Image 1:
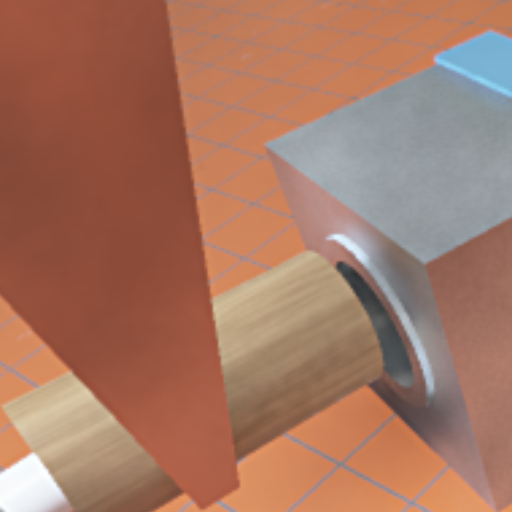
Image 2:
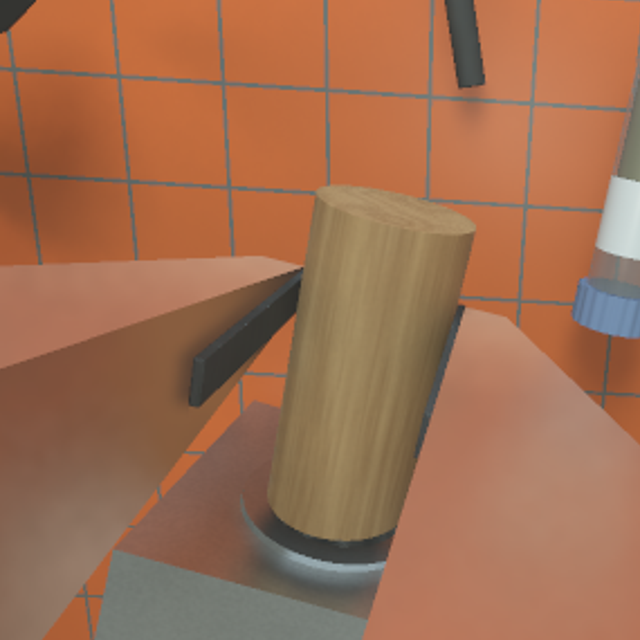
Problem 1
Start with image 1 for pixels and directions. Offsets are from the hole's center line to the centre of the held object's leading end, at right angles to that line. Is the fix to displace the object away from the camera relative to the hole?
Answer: Yes

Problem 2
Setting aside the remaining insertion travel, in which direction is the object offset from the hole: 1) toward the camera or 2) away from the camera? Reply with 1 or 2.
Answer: 1

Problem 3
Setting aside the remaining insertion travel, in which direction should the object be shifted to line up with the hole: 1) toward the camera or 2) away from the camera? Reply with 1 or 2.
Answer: 2

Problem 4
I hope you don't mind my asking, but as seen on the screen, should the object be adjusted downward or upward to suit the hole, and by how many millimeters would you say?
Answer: Downward, 4.0 mm

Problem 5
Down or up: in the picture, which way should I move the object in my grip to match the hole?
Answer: down

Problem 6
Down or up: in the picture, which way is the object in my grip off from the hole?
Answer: up

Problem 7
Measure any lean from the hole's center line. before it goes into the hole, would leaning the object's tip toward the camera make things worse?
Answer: no

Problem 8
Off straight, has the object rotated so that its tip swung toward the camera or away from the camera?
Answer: Away from the camera

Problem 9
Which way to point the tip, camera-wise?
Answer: Toward the camera.
